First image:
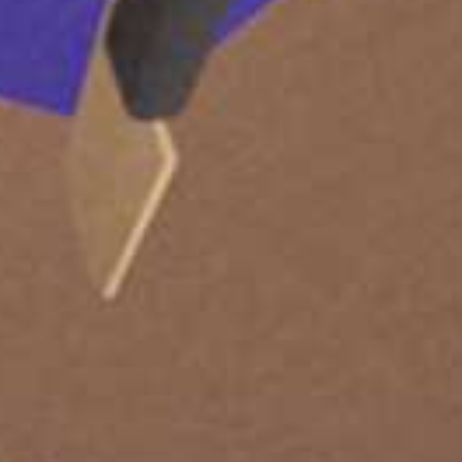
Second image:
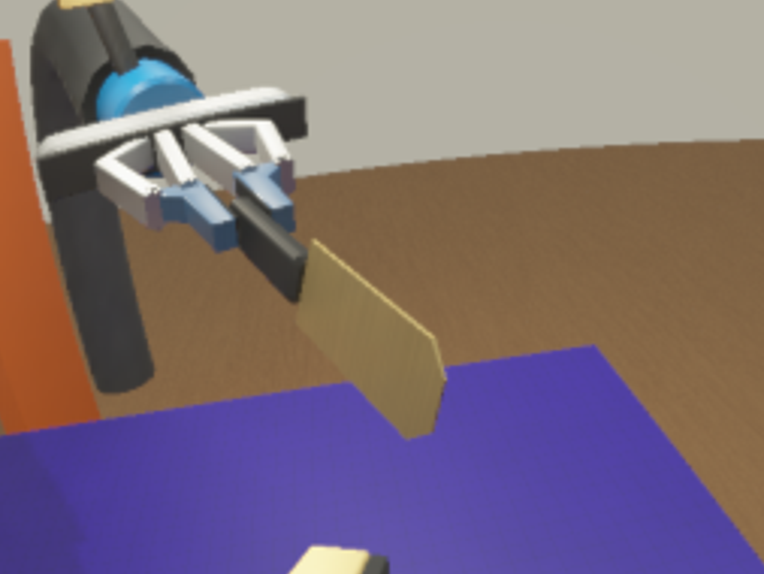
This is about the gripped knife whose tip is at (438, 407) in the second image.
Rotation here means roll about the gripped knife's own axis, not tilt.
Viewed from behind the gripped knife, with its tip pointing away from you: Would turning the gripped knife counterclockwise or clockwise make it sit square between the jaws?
Clockwise

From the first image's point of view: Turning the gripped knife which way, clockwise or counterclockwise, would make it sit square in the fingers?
Clockwise

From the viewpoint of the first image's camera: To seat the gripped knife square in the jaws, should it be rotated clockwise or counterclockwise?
Clockwise

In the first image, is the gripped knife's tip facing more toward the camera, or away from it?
Away
